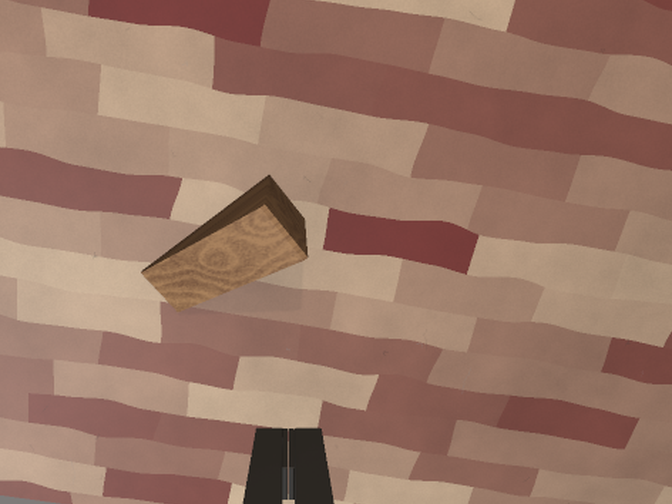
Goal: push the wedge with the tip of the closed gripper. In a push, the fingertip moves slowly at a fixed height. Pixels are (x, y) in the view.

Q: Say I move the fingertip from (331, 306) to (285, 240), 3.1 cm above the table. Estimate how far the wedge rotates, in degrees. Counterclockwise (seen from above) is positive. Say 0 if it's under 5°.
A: 21
